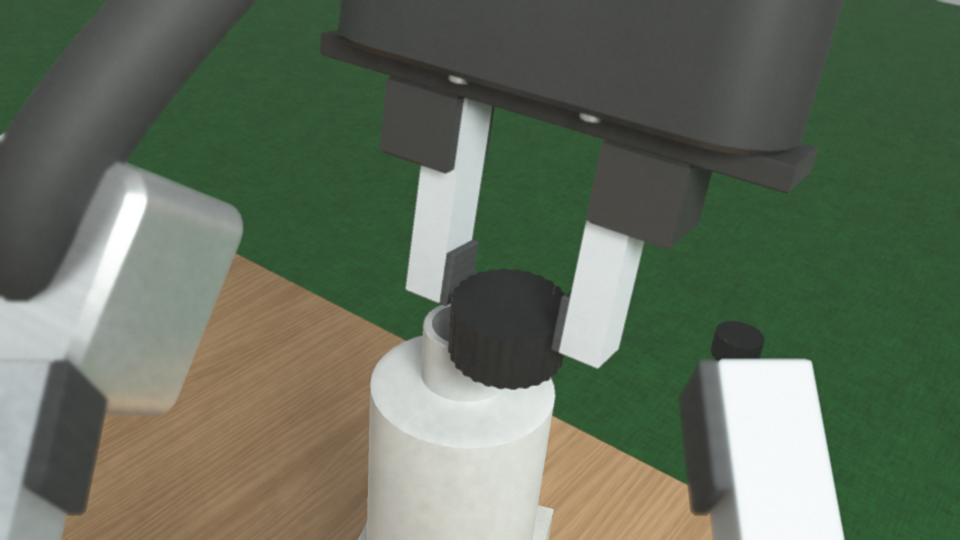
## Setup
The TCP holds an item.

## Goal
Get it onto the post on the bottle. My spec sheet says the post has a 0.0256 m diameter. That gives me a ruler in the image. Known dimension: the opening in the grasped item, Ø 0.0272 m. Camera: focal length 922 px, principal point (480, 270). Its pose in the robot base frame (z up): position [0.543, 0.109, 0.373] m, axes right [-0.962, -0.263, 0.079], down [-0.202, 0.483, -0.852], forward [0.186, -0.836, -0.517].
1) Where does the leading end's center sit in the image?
(506, 350)
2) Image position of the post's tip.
(468, 324)
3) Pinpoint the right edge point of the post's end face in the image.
(511, 329)
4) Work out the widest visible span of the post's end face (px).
85 px
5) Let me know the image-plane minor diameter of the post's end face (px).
49 px
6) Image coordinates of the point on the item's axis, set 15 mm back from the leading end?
(510, 306)
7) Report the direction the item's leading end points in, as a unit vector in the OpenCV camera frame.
[-0.06, 0.82, 0.57]
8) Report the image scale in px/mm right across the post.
3.5
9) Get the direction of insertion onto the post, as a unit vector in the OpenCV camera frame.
[-0.08, 0.85, 0.52]
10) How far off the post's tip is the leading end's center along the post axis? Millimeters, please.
2.7 mm
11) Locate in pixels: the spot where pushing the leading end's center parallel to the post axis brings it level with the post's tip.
(505, 358)
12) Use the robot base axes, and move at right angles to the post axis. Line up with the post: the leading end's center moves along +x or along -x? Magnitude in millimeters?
+x, 13.8 mm
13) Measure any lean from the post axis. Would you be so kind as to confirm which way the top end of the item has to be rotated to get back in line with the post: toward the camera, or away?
Away
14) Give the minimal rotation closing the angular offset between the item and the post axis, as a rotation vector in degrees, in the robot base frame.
[4, 0, 0]
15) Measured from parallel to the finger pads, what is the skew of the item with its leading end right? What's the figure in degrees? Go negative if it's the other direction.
-1
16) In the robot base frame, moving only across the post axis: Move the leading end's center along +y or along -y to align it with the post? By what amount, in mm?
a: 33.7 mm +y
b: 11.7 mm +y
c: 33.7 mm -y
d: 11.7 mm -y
d
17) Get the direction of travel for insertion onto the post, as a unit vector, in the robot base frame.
[0.00, 0.00, -1.00]
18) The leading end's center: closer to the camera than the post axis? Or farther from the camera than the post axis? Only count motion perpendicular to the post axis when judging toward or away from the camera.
Closer
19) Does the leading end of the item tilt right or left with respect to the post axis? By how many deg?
Right, 1 degree
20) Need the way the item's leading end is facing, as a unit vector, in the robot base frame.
[0.00, -0.07, -1.00]
